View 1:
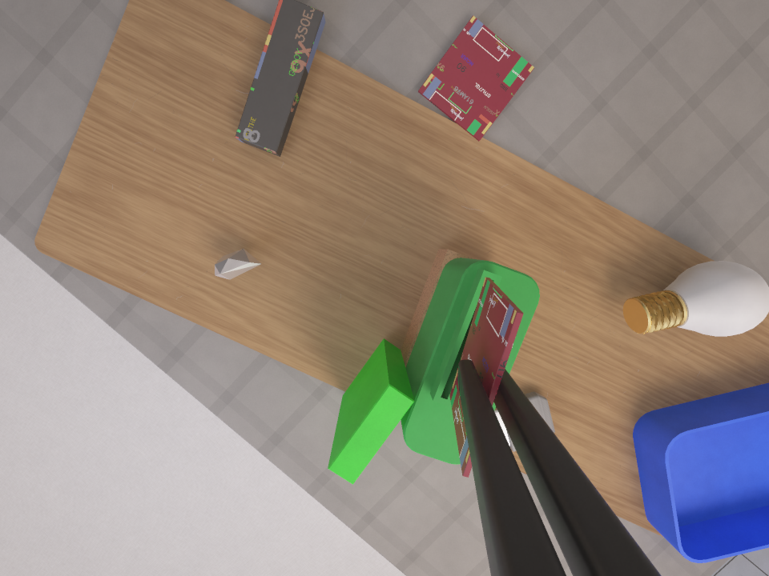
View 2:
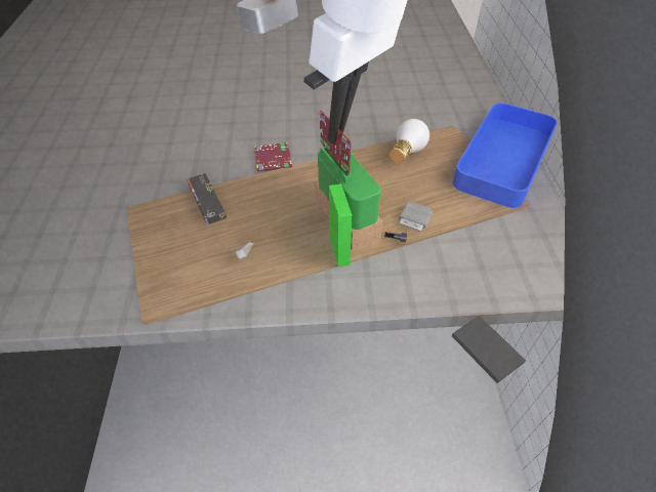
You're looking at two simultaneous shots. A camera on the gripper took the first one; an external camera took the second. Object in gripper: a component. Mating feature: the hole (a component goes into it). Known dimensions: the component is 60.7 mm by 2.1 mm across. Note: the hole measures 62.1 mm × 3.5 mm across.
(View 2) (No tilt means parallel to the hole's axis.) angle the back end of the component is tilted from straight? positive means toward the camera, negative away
+9.8°
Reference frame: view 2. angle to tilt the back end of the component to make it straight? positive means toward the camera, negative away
-9.8°
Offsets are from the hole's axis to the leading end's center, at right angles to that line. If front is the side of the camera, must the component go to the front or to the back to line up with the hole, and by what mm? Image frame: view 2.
To the front, 0.8 mm.
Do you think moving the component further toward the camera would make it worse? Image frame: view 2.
No
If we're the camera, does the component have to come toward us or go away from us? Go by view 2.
toward us
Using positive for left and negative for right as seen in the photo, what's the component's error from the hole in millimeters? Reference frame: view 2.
+1.3 mm
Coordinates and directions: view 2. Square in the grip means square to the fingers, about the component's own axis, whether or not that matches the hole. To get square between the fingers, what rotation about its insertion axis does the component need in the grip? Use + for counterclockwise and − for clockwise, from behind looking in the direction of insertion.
12.7°
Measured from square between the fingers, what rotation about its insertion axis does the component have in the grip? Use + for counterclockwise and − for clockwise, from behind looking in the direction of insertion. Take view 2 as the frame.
-12.7°
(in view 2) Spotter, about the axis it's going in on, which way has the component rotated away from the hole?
Counterclockwise
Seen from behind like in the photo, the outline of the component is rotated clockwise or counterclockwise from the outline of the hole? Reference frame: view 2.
counterclockwise
